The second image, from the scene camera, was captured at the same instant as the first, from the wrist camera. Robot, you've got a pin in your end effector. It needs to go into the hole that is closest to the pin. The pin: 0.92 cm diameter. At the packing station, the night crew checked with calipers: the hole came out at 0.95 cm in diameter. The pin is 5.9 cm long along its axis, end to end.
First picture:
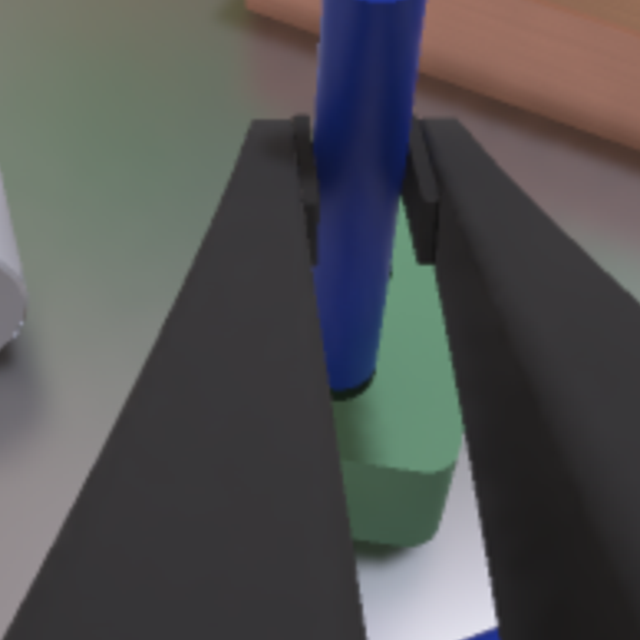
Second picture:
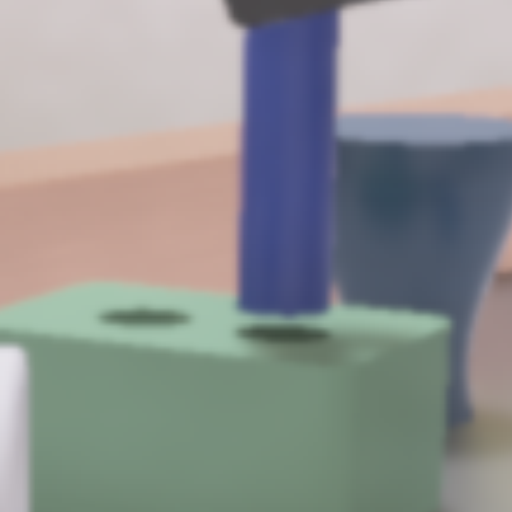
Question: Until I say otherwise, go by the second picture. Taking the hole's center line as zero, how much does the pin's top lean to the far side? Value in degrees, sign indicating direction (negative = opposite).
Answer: 0
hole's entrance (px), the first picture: [335, 367]
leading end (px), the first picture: [337, 356]
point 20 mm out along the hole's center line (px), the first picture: [346, 263]
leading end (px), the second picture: [283, 309]
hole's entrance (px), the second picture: [282, 333]
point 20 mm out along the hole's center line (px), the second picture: [289, 128]
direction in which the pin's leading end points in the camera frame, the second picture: [0.00, 0.96, 0.27]
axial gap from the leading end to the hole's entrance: 2.3 mm
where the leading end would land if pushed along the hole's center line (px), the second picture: [282, 332]
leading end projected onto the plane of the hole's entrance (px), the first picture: [336, 367]
